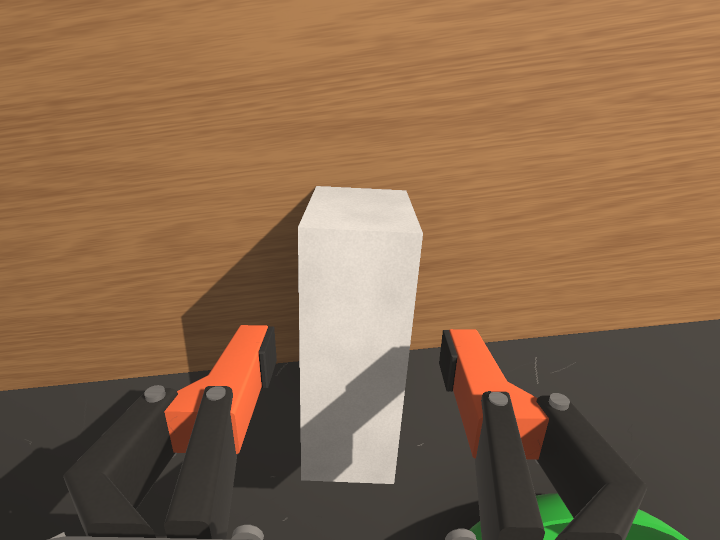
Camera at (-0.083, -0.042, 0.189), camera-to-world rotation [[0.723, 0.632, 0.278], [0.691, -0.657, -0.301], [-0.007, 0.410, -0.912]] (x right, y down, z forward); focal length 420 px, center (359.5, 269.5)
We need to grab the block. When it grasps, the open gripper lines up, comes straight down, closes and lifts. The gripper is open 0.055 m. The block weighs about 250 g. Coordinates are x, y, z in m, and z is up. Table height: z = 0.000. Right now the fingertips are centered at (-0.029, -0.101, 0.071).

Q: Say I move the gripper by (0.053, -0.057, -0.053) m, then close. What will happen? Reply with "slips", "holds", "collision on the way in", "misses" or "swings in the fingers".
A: holds
